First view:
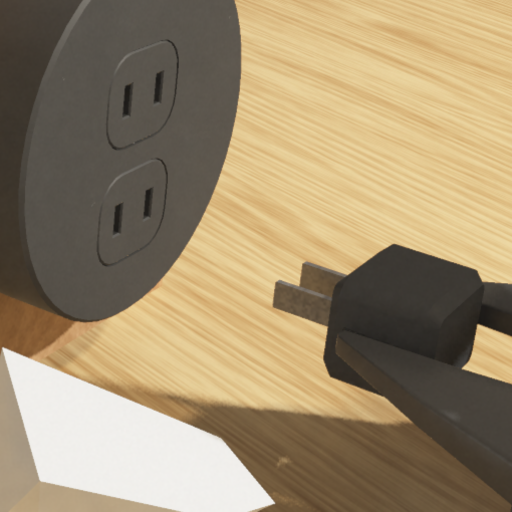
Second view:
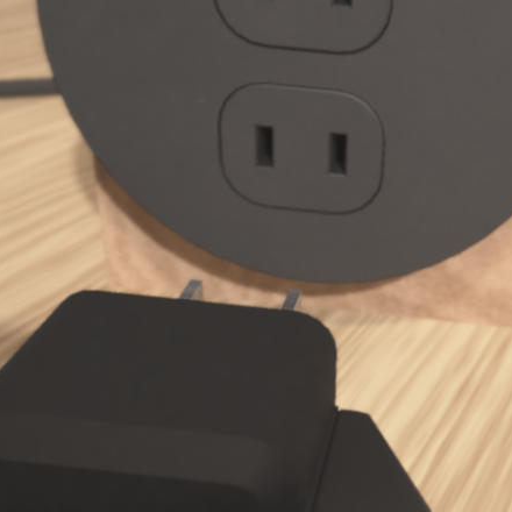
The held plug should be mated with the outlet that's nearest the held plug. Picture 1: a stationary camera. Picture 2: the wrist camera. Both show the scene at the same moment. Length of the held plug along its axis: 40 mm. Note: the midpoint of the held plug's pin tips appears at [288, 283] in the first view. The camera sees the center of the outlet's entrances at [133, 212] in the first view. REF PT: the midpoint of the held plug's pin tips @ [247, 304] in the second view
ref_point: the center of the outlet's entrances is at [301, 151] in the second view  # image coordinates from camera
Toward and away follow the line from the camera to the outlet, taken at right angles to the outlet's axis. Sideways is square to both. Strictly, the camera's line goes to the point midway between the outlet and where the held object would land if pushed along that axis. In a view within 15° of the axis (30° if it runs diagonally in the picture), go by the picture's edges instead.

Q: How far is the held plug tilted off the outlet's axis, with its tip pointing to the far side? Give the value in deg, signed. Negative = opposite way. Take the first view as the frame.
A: 0
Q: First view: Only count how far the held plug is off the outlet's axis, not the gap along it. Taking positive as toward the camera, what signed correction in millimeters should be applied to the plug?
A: +4 mm
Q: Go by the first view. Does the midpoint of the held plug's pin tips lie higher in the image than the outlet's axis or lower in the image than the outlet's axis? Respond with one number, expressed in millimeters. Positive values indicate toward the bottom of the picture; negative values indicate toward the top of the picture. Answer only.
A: 4
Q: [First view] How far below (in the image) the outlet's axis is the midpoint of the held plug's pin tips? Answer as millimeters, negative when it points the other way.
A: 4
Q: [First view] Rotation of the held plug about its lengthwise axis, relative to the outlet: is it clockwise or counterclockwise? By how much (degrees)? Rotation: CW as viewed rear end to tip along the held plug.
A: 0 degrees
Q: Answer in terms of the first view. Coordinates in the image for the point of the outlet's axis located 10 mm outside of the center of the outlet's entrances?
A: [169, 224]
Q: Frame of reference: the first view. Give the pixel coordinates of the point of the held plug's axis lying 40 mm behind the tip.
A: [455, 341]
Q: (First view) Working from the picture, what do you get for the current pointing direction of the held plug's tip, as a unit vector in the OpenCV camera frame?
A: [-0.84, -0.28, 0.46]
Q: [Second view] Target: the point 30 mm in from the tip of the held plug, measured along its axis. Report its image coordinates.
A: [162, 468]
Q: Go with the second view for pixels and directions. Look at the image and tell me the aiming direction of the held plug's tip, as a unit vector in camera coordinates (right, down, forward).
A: [0.06, -0.45, 0.89]
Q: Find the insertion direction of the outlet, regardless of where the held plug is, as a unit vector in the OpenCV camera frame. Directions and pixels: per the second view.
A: [0.06, -0.45, 0.89]
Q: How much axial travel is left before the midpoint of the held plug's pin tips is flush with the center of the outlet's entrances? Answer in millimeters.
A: 41 mm
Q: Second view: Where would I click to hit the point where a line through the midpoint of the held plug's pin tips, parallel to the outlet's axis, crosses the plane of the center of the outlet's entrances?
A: [311, 181]
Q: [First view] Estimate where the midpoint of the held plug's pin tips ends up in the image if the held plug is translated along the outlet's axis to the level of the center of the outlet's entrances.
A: [135, 230]
